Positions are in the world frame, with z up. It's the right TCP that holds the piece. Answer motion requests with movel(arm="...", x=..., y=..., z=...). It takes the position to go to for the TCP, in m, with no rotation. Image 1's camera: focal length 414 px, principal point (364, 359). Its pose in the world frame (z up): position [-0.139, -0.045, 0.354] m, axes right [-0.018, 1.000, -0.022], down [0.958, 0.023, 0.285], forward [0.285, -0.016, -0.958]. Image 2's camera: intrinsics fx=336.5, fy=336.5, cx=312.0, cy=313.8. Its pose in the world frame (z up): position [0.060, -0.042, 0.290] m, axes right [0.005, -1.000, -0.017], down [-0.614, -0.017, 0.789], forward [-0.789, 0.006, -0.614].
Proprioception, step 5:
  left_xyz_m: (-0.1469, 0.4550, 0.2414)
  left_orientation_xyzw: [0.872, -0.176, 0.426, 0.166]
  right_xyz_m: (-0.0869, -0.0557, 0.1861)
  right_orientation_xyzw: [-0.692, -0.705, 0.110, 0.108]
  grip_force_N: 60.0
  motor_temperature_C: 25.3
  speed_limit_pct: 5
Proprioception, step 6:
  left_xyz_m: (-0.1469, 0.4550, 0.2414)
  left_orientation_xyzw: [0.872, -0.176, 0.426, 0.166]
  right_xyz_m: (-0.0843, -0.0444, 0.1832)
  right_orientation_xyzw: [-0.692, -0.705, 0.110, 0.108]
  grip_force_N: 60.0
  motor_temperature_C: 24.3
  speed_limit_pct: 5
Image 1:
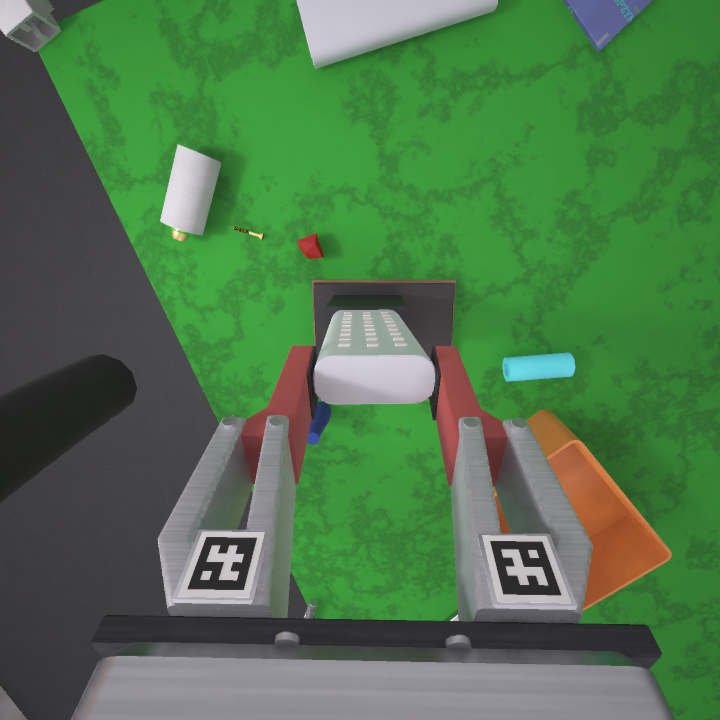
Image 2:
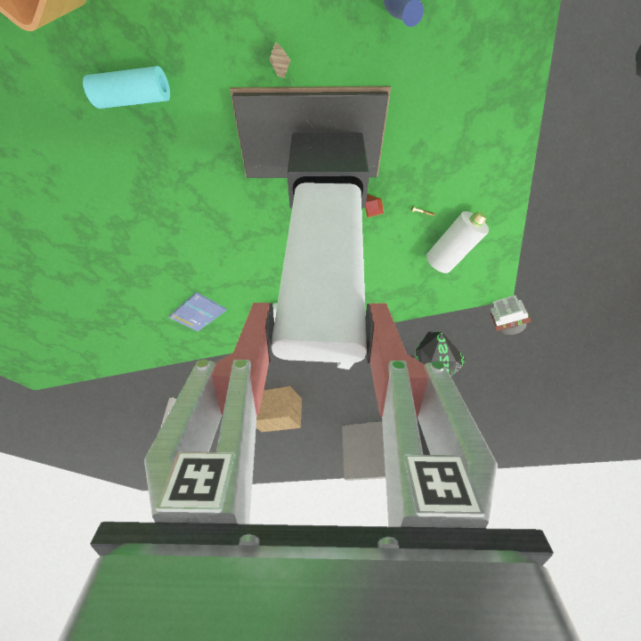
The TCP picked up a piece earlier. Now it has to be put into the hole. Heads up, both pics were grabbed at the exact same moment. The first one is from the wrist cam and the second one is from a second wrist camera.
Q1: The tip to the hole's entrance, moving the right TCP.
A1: movel(arm="right", x=-0.0817, y=-0.0444, z=0.1818)
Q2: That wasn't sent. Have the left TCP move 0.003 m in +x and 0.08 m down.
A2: movel(arm="left", x=-0.1439, y=0.4550, z=0.1614)
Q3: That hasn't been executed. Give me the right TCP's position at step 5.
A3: (-0.0869, -0.0557, 0.1861)
